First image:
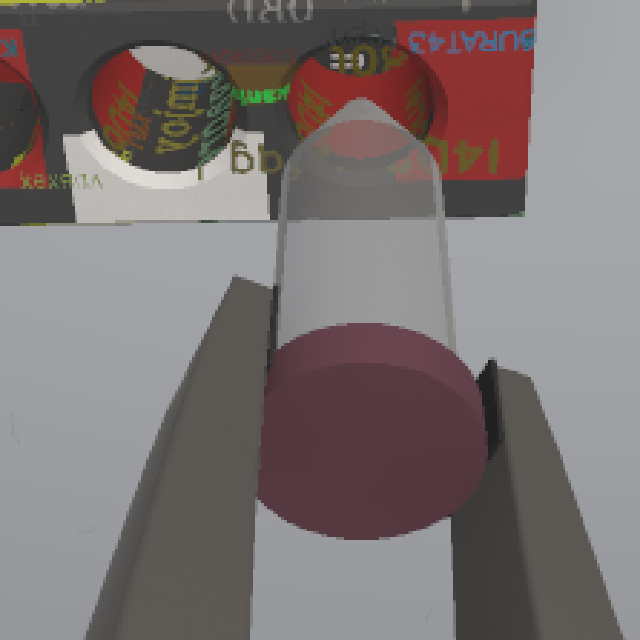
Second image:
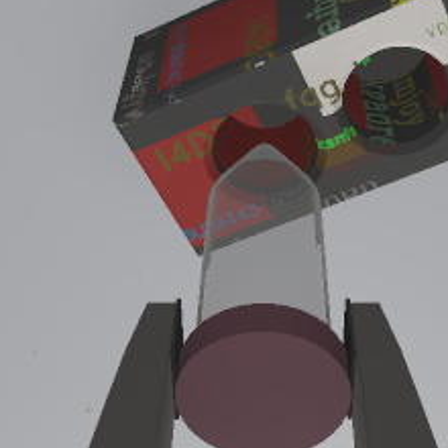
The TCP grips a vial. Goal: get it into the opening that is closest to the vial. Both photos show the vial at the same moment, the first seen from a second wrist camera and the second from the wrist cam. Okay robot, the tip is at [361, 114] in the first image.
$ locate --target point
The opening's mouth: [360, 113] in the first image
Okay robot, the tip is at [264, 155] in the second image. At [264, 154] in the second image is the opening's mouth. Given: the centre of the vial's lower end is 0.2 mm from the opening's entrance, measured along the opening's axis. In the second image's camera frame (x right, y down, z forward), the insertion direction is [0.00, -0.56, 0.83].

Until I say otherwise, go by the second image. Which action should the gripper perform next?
It's lined up and straight, so push it straight in.
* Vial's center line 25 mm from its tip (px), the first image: [361, 198]
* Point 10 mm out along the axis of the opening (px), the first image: [360, 145]
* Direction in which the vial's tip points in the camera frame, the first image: [0.00, -0.56, 0.83]
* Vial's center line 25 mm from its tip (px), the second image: [264, 215]
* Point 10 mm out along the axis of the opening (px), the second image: [265, 177]
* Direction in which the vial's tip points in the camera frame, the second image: [0.00, -0.56, 0.83]
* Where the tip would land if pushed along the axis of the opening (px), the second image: [264, 154]
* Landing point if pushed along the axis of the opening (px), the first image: [361, 113]
